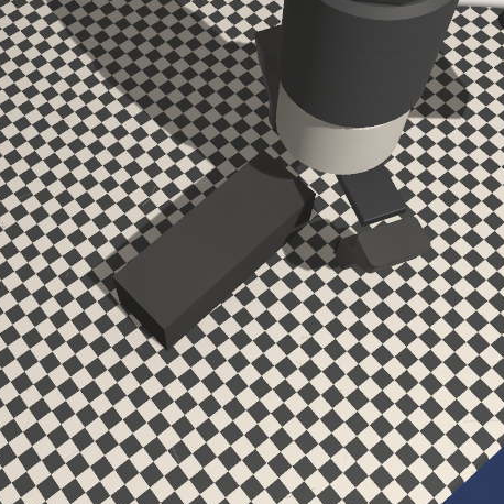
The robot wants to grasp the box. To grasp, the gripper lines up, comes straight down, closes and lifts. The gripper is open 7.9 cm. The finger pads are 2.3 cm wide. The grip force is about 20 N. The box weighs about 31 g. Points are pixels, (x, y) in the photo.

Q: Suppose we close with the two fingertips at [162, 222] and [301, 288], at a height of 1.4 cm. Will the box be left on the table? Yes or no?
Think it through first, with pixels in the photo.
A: Way in: clear.
The fingers overlap it by 1.8 cm from their tips.
Width at the pads: 4.3 cm
Once gripped, the pads press on it head-on.
Weight: about 31 g
Center of mass: [216, 248], 0.1 cm horizontally from the middle of where it's gripped
The pads can hold that.
Answer: No
